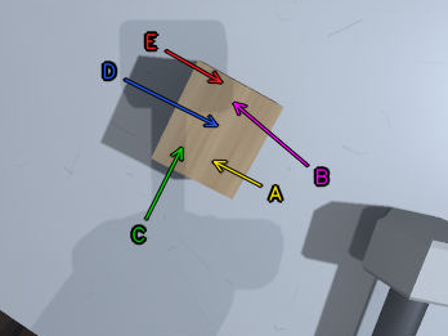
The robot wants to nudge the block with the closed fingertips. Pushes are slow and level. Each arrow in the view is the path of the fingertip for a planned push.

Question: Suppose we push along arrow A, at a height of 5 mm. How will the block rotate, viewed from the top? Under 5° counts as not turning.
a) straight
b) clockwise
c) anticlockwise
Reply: b
